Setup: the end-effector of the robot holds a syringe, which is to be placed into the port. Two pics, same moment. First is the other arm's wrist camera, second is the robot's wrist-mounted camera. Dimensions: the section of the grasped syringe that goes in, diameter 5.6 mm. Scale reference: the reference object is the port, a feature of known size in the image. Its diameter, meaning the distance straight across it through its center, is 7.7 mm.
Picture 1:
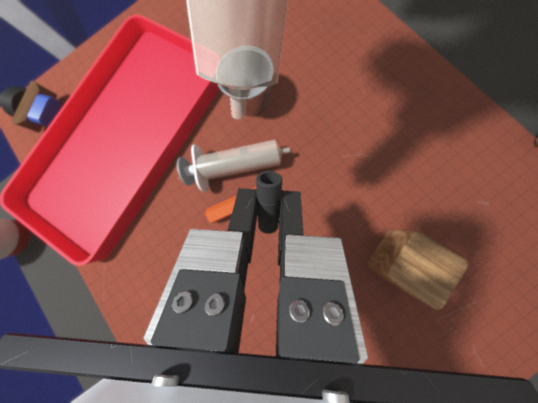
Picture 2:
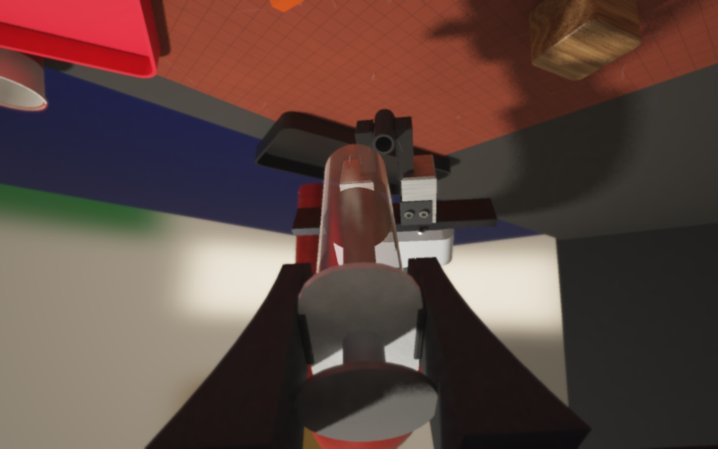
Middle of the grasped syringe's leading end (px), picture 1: x=238, y=116
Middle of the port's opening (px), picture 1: x=269, y=177
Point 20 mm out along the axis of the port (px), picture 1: x=270, y=128
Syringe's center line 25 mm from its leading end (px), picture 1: x=238, y=11
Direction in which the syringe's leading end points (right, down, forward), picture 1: [-0.11, 0.70, 0.70]
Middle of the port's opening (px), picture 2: x=383, y=144
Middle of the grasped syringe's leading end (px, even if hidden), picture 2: x=354, y=157
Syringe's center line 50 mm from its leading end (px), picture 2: x=358, y=233
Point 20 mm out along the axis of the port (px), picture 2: x=382, y=165
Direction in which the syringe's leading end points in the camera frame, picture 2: [-0.03, -0.61, 0.79]
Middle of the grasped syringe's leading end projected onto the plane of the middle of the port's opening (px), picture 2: x=358, y=135
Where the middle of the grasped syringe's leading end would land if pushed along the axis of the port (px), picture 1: x=243, y=169
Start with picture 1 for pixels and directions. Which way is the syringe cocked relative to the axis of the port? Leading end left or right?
Left
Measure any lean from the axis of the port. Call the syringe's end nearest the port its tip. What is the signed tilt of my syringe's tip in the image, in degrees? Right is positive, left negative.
-6°
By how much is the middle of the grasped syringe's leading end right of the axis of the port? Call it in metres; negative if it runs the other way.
-0.0103
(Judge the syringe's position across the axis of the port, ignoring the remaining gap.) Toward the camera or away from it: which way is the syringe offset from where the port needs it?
Away
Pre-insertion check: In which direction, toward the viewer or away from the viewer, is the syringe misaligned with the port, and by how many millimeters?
Away from the viewer, 6.8 mm
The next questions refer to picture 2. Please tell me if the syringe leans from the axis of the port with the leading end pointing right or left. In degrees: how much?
Left, 6°
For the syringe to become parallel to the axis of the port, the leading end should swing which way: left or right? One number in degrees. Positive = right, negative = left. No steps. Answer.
6
